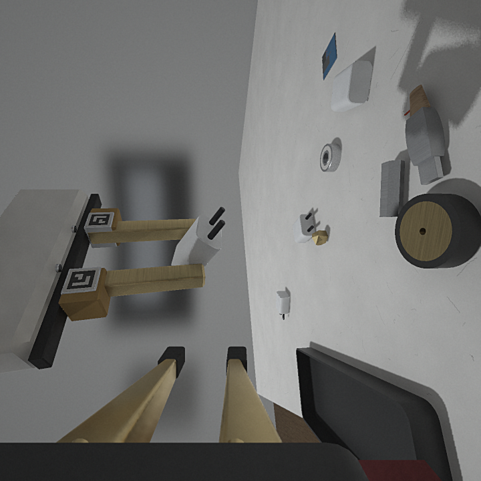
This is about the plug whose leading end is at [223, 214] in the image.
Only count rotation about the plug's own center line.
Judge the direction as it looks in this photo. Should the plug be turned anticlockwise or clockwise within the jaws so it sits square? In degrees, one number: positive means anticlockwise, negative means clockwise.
14.5
